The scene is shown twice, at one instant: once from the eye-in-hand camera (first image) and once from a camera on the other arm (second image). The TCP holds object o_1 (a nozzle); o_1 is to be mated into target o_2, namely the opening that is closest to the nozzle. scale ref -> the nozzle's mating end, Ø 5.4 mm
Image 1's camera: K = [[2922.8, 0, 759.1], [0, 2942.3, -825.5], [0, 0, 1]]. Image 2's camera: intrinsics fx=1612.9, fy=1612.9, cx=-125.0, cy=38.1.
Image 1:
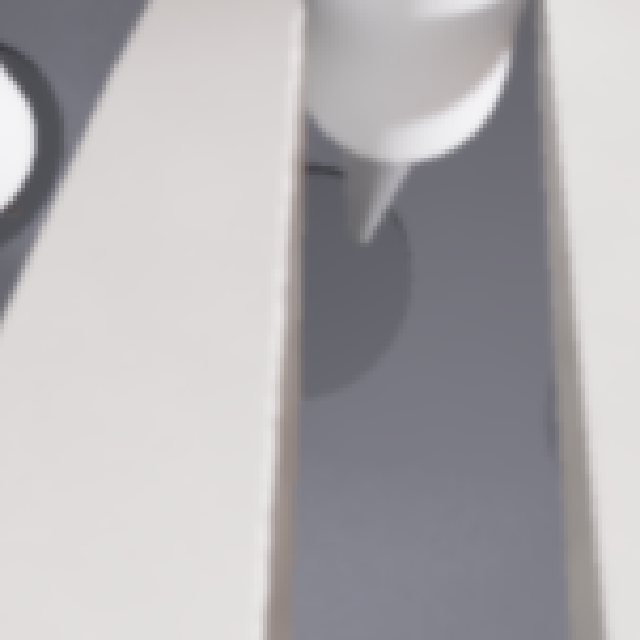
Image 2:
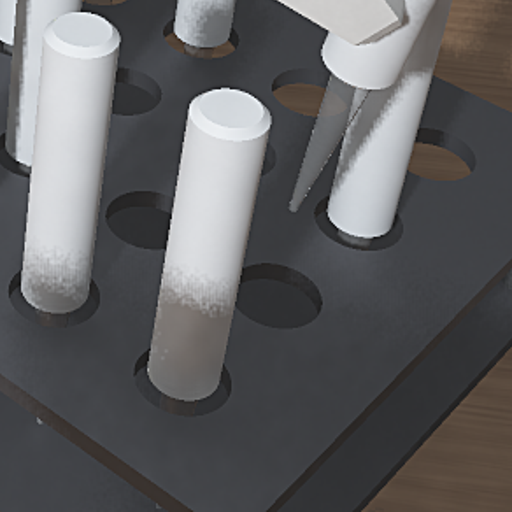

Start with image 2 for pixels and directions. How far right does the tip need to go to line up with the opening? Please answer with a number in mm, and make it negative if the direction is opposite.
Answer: +0.2
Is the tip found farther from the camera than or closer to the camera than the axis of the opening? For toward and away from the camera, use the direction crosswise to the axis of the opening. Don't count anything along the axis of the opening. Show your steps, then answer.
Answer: Tip at x=292, y=208, opening at x=275, y=295
Gap along the axis ≈ 19.4 mm
Pushed straight in, it lands at x=269, y=313
Its miss has a component of 19.1 px closer to the camera
Scale that way ≈ 4.97 px/mm
Offset = 19.1 / 4.97 = 3.8 mm
Answer: Closer
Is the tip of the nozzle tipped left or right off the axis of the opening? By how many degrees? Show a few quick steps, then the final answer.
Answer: Tip at x=292, y=208
20 mm back along its center line: x=341, y=103
If it were straight, that would be at x=319, y=87
The difference has a component of 24.7 px right
At about 8.44 px/mm, that's 24.7 / 8.44 = 2.9 mm
Its upper end leans asin(2.9 / 20) = 8° that way, so its tip points left
Answer: 8° left
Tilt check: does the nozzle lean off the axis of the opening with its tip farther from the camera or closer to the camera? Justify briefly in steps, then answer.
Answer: If it were straight, the nozzle would be seen about 50° from end-on
It's seen about 45° from end-on
Its upper end leans 50 - 45 = 5° closer to the camera, so its tip points farther from the camera
Answer: Farther
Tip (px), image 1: x=359, y=233
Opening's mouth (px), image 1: x=301, y=280
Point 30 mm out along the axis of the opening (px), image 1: x=274, y=209
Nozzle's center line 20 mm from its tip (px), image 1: x=387, y=109
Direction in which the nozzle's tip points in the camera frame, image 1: [-0.18, 0.58, 0.80]
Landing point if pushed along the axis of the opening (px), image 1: x=368, y=276
